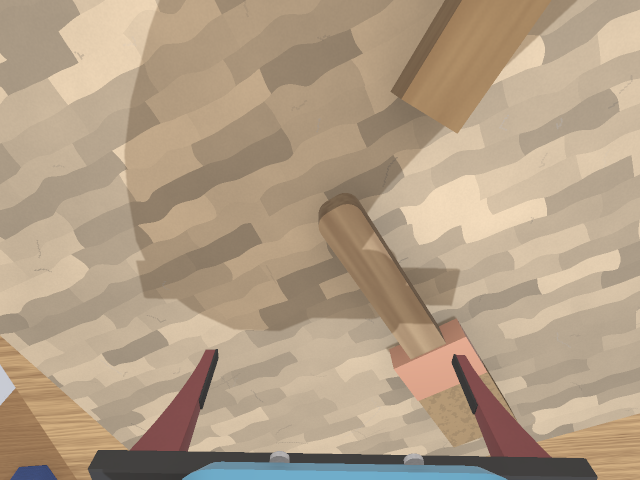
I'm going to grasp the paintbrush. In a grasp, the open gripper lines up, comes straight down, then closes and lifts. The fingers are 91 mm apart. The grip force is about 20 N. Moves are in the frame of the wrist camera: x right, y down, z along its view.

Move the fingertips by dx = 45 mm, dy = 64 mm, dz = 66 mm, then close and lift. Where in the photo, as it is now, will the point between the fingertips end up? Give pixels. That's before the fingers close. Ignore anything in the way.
[410, 434]

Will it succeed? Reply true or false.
false

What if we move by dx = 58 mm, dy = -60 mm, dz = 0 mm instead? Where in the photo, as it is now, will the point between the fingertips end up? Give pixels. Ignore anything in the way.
[485, 202]

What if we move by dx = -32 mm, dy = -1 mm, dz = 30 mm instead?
[265, 334]

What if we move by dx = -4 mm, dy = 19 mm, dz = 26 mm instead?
[324, 381]
